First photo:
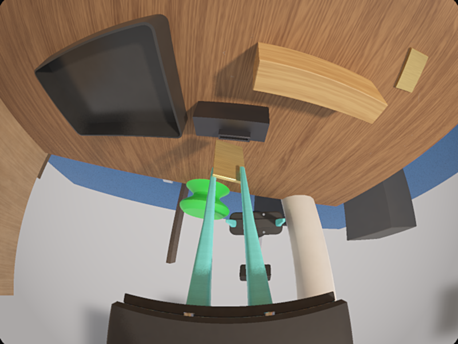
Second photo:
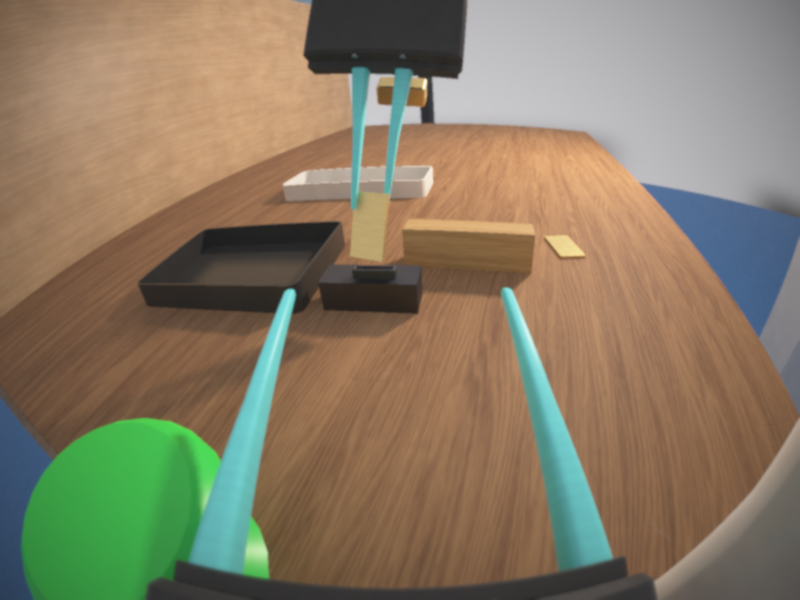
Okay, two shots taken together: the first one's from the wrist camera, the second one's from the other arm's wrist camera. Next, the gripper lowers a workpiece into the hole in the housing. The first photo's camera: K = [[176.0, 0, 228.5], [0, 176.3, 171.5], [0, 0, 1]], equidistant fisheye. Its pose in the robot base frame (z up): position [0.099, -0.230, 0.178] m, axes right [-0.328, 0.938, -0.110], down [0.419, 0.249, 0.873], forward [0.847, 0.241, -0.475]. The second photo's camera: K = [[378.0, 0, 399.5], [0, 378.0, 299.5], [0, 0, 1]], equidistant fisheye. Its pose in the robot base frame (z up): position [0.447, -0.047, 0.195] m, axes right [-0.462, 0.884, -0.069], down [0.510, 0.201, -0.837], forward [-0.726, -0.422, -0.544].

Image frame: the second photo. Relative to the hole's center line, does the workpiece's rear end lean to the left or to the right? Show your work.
Tip at (366, 259)
50 mm back along its center line: (372, 192)
If it were straight, that would be at (359, 195)
The difference has a component of 13.4 px to the right
At about 1.4 px/mm, that's 13.4 / 1.4 = 9.6 mm
Its rear end leans asin(9.6 / 50) = 11° that way, so its tip points to the left
So: right

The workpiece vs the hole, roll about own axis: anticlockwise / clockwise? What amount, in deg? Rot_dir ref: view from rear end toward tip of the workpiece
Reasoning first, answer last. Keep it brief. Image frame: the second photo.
Across its tip, its midline runs from (351, 256) to (382, 262)
Matched to the hole, that would run from (348, 257) to (385, 261)
So it's rolled about 18° clockwise
So: clockwise, 18°

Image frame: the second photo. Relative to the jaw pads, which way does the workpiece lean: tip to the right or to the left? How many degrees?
0°

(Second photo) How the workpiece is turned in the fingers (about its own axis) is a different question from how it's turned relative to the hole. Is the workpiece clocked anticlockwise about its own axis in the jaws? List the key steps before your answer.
Across its tip, its midline runs from (351, 256) to (382, 262)
Square in the fingers, that would run from (348, 257) to (385, 261)
So it's rolled about 20° clockwise
So: no

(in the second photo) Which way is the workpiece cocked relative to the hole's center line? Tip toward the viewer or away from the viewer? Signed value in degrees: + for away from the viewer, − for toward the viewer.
-16

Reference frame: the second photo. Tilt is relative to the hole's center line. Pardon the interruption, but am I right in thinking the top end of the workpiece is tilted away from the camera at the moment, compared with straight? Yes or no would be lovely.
Yes

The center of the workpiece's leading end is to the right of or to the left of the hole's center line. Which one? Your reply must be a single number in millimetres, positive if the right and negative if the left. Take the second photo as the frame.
-4.5
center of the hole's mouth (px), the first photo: (234, 138)
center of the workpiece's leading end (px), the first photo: (229, 144)
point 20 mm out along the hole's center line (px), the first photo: (232, 154)
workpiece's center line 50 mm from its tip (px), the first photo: (229, 179)
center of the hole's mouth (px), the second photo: (373, 267)
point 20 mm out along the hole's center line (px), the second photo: (370, 243)
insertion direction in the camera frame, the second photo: [0.07, 0.84, 0.54]
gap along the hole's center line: 7.6 mm
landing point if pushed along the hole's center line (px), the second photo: (367, 267)
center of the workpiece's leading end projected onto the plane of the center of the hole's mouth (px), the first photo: (229, 138)

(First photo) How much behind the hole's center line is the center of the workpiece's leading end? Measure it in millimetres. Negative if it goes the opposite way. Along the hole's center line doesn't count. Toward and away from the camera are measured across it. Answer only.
1.1

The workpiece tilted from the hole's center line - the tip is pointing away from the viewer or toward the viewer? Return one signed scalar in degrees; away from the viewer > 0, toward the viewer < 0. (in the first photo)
19
